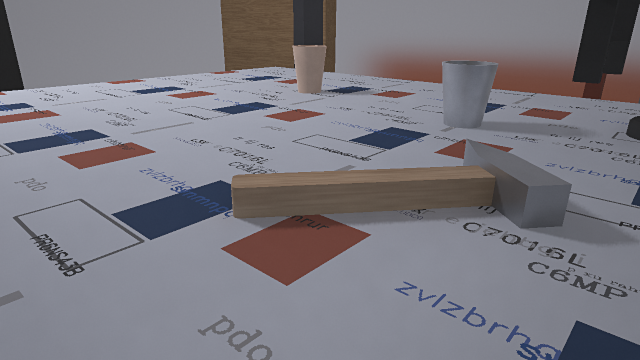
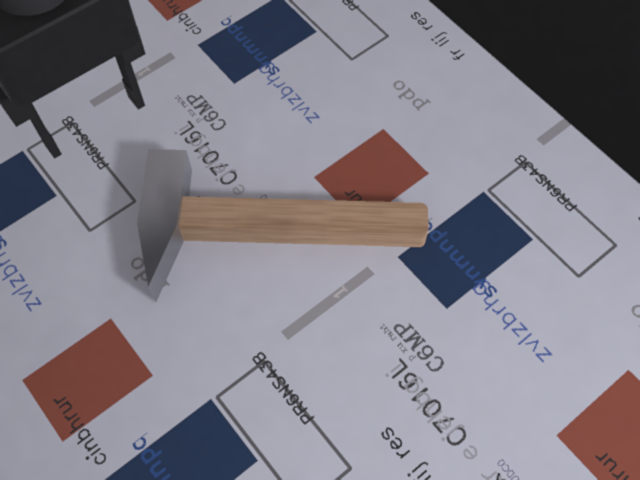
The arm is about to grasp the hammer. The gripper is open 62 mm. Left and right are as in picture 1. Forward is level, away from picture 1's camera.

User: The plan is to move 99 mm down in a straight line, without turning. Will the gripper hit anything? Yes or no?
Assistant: Yes
